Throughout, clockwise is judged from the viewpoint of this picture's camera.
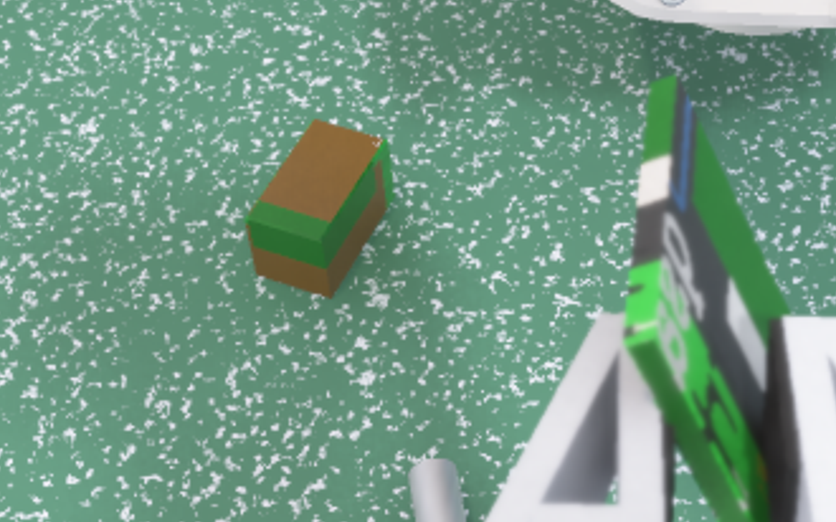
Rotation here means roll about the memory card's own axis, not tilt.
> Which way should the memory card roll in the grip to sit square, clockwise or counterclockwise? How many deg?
25 degrees clockwise
